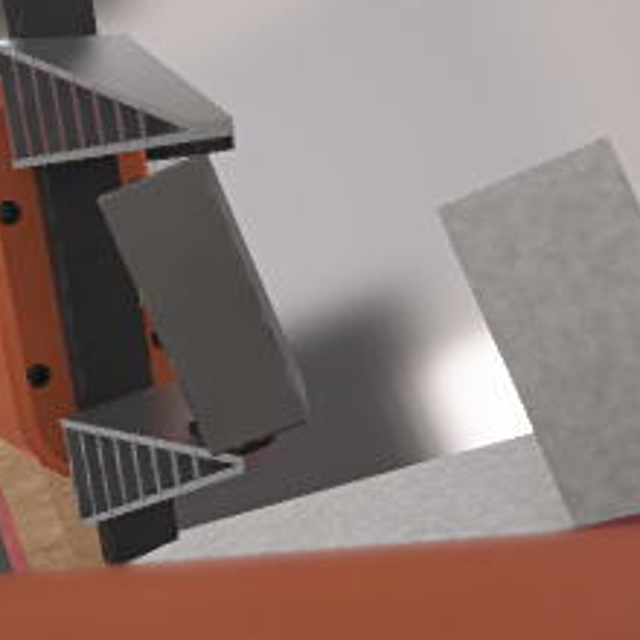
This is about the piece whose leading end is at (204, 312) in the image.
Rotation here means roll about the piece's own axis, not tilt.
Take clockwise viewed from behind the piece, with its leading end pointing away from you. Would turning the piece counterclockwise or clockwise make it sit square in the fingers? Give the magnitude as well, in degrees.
15° counterclockwise
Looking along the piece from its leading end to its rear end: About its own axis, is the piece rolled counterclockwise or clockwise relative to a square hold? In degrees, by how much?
15° counterclockwise
